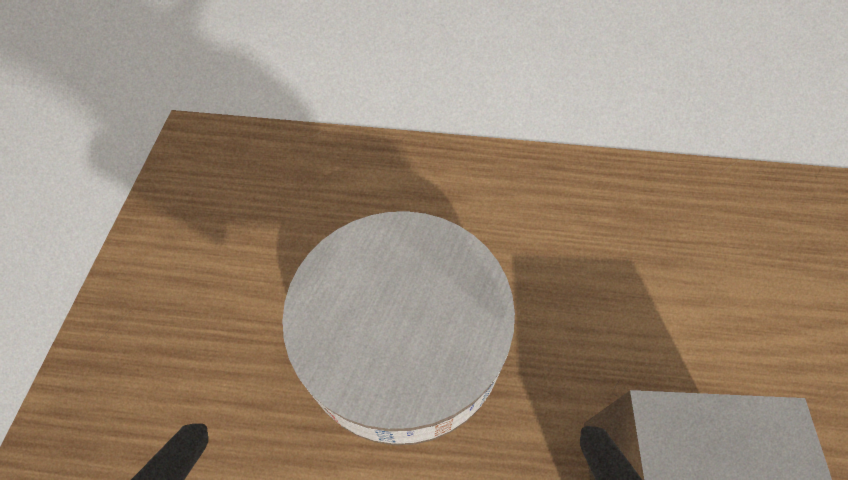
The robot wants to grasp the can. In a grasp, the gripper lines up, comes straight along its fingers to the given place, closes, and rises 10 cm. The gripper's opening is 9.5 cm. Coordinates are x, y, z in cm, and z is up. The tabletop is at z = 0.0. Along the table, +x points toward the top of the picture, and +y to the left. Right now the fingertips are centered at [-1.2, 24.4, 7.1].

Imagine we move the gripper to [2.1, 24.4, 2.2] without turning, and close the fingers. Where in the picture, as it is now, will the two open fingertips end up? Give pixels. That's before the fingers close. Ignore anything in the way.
[275, 361] and [530, 363]

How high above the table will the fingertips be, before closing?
2.2 cm

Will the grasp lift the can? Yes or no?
Yes
